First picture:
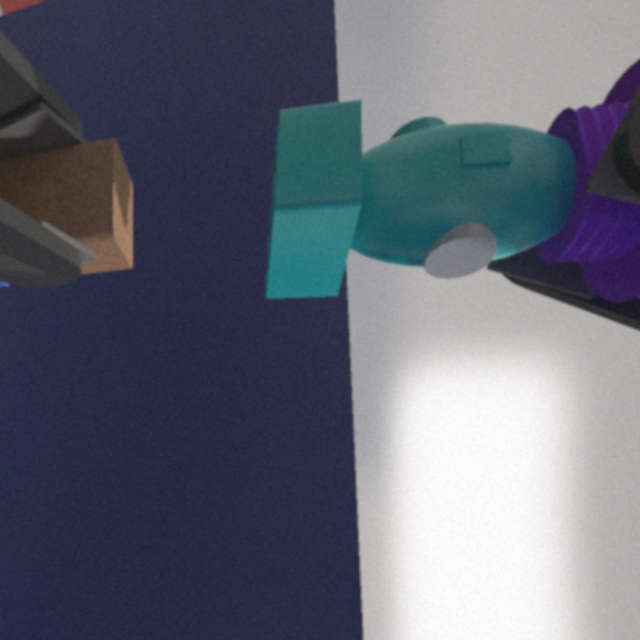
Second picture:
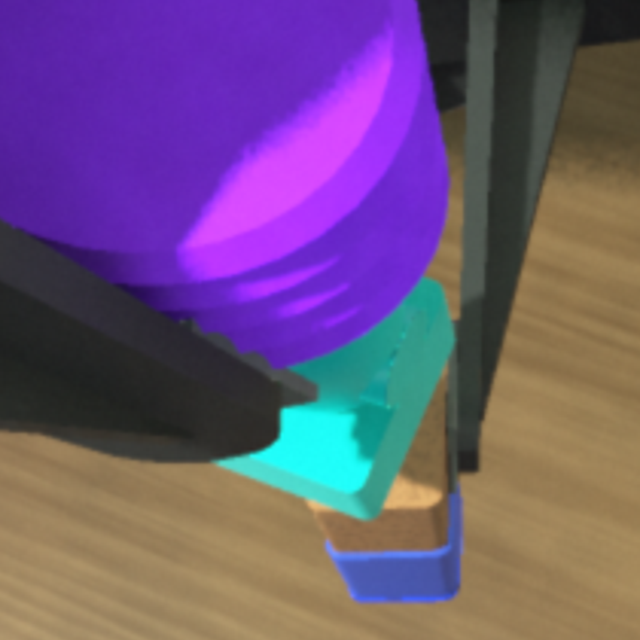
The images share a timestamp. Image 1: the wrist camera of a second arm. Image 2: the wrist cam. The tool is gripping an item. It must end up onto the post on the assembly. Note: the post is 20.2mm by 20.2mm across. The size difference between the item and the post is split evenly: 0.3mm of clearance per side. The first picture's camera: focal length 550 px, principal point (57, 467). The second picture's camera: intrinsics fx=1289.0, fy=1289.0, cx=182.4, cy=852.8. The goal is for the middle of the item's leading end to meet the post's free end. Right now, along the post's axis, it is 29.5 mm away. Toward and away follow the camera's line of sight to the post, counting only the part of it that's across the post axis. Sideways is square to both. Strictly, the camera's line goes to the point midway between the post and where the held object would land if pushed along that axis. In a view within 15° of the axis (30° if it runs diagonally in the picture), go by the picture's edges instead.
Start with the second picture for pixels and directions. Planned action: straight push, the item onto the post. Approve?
No. Tilt the item's back end 3° right, pivoting on its leading end. Roll it 23° counterclockwise, as seen from its back end. Shift the item 4.3 mm right and 1.7 mm away from the camera. Then push it straight on.
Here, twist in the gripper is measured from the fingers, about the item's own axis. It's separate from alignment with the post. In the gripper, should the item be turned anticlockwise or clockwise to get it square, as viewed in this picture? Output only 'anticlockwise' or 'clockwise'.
anticlockwise
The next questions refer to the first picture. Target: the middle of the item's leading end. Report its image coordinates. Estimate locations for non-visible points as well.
(271, 209)
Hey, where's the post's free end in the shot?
(123, 207)
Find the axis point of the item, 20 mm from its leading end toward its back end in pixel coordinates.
(384, 200)
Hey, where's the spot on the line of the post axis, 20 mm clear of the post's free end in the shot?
(221, 192)
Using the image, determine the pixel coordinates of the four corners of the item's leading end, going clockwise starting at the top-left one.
(279, 105), (273, 206), (264, 302), (270, 212)
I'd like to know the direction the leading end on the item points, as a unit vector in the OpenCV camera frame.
[-0.94, -0.06, 0.32]
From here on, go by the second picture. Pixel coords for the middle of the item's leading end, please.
(326, 396)
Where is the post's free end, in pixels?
(374, 440)
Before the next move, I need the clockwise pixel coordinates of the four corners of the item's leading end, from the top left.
(277, 271), (460, 331), (375, 525), (199, 458)
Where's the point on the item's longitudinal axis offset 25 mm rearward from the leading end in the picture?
(283, 320)
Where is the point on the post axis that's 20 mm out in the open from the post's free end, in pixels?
(361, 396)
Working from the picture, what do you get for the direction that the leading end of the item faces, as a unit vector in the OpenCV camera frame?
[0.29, -0.01, 0.96]
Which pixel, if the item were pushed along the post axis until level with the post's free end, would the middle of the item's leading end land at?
(350, 462)
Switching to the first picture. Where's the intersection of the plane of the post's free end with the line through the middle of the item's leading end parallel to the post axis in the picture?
(126, 229)
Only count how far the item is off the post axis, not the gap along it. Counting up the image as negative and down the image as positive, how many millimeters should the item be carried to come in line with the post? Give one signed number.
-4.4 mm
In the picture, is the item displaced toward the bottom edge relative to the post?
Yes
